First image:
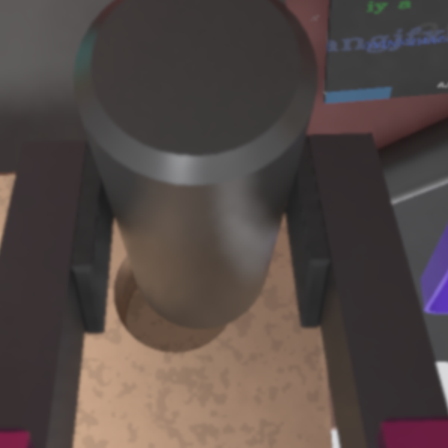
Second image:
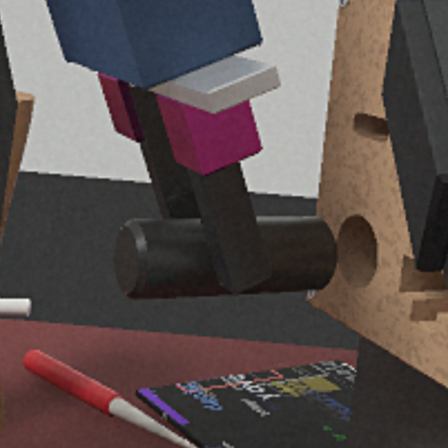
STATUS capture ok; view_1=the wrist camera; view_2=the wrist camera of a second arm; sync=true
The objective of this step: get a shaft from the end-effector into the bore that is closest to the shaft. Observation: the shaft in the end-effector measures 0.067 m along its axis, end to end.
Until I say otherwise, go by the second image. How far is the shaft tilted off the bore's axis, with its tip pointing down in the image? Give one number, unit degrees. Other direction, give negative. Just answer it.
0.0

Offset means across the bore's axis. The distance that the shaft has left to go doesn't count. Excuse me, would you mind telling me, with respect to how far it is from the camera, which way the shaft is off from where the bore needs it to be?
Too far from the camera

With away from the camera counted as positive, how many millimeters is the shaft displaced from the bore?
5.2 mm
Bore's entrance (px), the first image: [175, 290]
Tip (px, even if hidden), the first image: [200, 266]
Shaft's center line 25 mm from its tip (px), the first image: [199, 217]
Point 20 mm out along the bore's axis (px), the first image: [170, 259]
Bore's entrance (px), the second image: [356, 251]
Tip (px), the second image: [320, 253]
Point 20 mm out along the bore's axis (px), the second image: [303, 253]
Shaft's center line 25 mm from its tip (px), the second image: [252, 255]
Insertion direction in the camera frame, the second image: [0.90, 0.03, 0.43]
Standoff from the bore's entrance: 10.2 mm
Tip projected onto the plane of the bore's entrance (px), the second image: [347, 252]
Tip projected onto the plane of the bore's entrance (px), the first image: [201, 281]

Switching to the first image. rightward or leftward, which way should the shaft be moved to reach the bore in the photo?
leftward

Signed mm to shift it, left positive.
5.0 mm
